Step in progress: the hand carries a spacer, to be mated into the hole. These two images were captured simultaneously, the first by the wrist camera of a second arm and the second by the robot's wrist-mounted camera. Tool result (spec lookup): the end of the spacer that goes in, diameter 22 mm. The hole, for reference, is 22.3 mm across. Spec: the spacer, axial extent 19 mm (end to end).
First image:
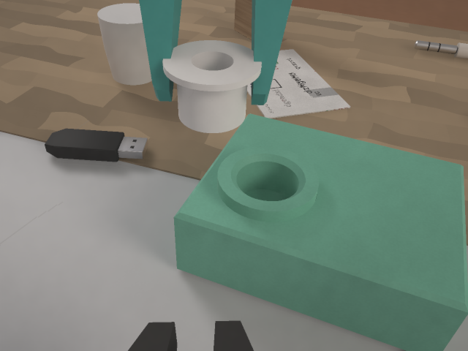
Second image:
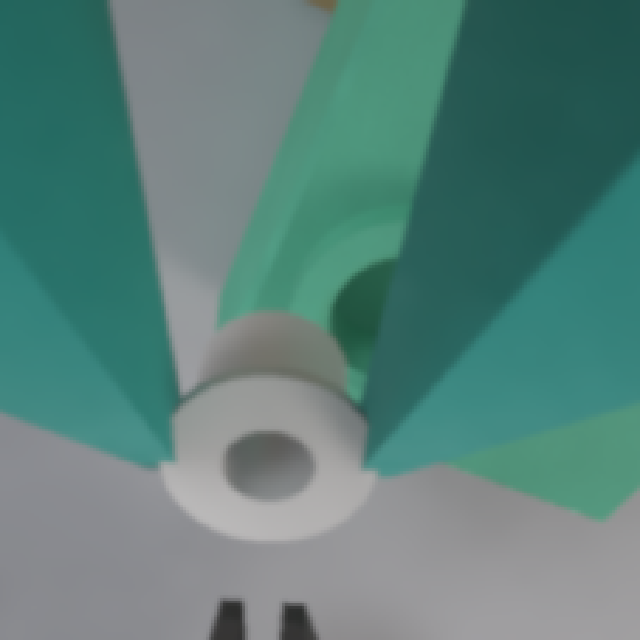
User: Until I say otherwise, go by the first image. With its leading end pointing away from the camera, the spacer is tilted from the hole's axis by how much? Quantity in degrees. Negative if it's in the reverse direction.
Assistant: 1
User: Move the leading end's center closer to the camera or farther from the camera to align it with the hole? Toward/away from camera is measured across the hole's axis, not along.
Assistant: Closer
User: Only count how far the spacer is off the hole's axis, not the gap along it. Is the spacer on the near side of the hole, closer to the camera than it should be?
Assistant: No
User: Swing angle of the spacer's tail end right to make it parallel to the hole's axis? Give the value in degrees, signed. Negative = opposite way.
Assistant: 0
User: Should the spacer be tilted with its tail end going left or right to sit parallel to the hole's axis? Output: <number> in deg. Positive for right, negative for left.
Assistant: 0
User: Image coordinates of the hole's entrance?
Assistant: (268, 175)
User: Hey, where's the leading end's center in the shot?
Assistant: (212, 113)
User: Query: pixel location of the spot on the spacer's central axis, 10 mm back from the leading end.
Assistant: (212, 86)
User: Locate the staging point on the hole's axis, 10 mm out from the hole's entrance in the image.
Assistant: (270, 153)
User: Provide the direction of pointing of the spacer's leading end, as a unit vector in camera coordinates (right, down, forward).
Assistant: [-0.04, 0.76, 0.65]
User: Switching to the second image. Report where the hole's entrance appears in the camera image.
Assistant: (395, 329)
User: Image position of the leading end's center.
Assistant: (272, 378)
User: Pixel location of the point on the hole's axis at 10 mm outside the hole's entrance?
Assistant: (398, 366)
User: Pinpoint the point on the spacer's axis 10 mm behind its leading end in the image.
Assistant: (270, 423)
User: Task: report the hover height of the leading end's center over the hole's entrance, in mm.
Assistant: 21.3
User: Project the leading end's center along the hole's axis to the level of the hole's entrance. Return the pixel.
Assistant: (275, 296)
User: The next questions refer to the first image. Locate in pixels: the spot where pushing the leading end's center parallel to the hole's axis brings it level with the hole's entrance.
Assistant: (211, 164)
